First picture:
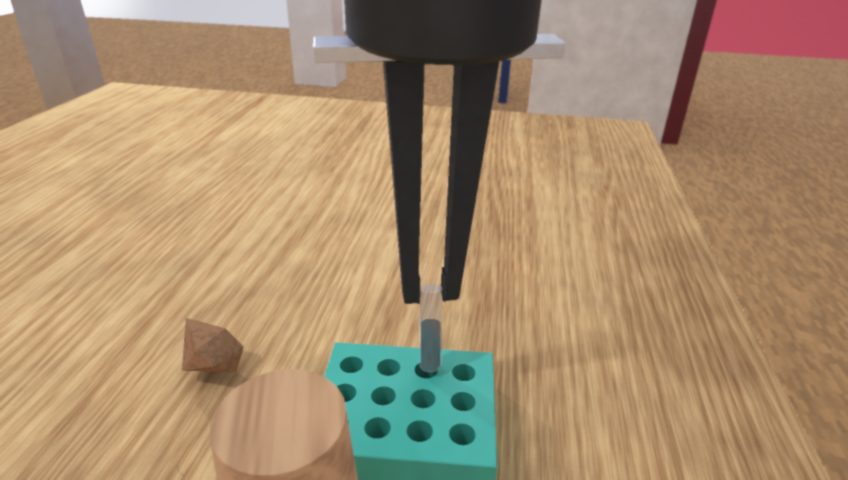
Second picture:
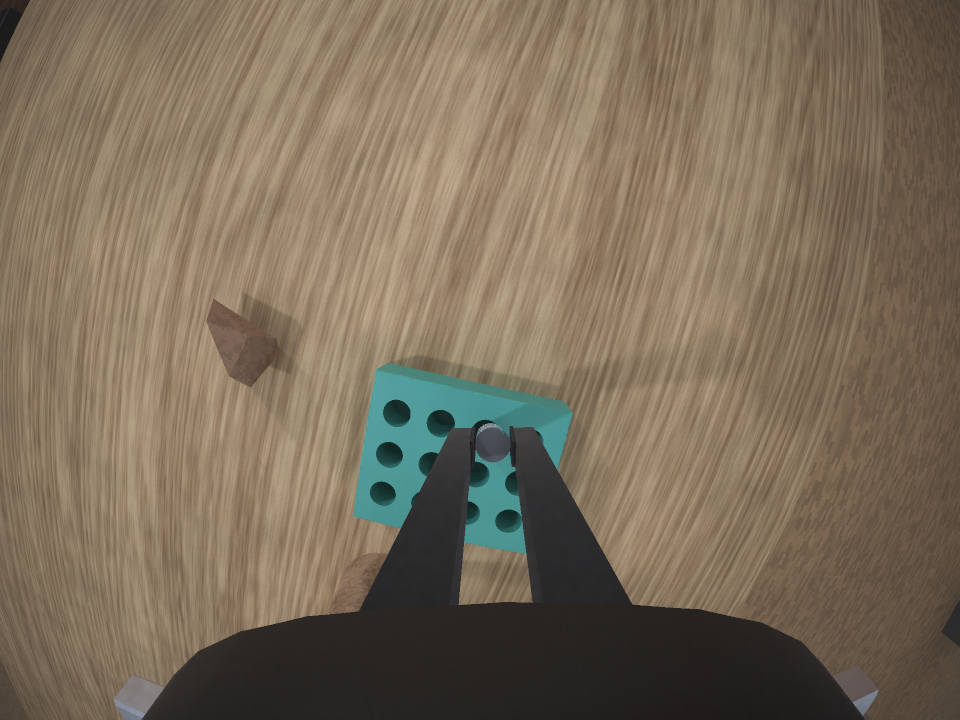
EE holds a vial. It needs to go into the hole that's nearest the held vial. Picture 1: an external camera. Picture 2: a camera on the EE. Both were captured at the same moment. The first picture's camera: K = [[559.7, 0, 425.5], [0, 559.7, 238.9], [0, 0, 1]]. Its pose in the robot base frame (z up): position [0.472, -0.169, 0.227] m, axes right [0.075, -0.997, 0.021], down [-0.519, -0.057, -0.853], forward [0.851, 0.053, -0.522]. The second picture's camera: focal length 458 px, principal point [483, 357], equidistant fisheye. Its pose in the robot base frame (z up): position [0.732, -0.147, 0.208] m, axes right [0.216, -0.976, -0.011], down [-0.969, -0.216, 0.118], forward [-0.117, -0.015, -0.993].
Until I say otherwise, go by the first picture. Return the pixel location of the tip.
[430, 367]
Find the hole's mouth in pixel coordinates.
[426, 369]
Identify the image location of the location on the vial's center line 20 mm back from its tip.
[430, 331]
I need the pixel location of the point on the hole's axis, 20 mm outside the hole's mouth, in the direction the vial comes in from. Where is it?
[426, 339]
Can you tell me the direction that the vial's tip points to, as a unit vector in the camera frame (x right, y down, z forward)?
[0.00, 0.95, 0.32]
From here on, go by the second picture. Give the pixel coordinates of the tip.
[490, 436]
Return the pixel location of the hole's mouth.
[485, 433]
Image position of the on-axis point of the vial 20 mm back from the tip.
[491, 439]
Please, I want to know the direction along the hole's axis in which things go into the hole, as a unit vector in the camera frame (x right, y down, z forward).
[0.01, -0.12, 0.99]
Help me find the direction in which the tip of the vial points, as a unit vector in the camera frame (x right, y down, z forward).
[0.00, 0.11, 0.99]
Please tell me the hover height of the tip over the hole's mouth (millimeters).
2.3
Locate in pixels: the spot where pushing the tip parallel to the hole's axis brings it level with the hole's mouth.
[490, 434]
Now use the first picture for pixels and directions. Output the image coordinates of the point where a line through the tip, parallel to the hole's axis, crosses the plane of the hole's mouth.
[430, 370]
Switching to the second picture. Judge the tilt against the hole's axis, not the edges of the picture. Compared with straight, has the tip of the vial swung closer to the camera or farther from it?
farther
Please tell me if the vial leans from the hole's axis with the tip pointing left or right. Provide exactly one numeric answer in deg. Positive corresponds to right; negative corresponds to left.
-1
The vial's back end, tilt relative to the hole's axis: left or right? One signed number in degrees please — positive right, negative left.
1
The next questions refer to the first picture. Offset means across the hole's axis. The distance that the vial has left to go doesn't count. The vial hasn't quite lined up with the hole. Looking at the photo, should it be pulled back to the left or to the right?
It should be pulled back to the left.
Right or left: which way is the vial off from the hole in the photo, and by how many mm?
Right, 2.2 mm
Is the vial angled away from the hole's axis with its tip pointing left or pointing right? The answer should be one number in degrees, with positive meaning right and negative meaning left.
1
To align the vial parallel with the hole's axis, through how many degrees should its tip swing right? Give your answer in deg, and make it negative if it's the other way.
-1
